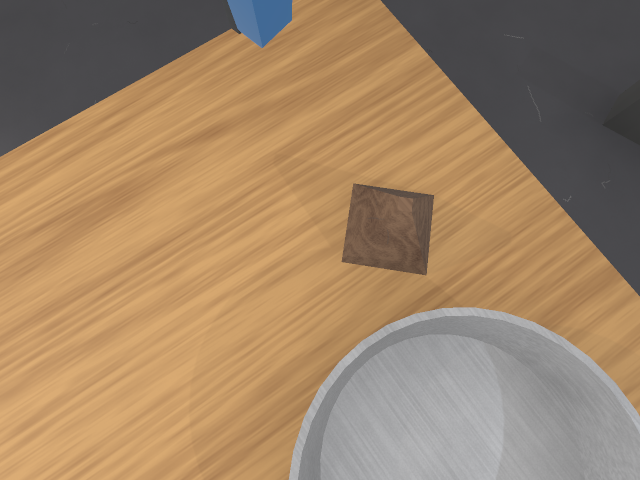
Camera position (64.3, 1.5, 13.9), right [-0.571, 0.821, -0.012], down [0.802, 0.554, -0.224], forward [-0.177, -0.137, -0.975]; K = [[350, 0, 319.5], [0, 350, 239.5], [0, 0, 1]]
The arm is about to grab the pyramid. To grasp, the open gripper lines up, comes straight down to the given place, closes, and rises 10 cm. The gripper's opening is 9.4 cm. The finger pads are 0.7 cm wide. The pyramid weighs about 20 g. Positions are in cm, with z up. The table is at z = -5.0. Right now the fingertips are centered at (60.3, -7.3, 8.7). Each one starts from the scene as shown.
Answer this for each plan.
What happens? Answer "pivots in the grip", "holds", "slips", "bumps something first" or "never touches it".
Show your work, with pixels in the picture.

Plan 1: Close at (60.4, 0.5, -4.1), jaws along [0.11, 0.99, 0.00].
Open fingertips: (285, 189) and (422, 304)
Their height above the table: 0.9 cm
Way in: a finger hits the pan at (438, 311).
Answer: bumps something first

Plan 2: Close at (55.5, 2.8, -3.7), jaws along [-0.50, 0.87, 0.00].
Open fingertips: (350, 186) and (530, 199)
Their height above the table: 1.3 cm
Way in: clear.
The fingers overlap it by 0.7 cm from their tips.
They meet a corner or a slope.
That's too steep for friction to hold.
Answer: slips
